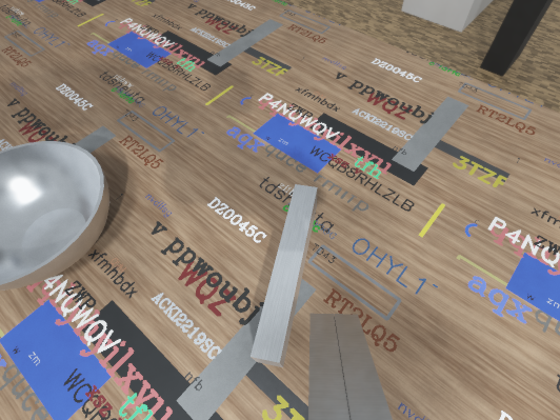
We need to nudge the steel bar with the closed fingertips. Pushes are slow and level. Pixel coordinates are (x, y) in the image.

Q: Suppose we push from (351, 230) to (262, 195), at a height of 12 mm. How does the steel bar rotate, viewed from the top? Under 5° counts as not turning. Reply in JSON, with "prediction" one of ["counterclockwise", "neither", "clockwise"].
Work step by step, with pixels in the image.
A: In the image, it goes mostly left.
The center of mass is at (289, 267).
The push's line passes above the center of mass.
Pushing left, above the center of mass, turns it counterclockwise.
Answer: {"prediction": "counterclockwise"}
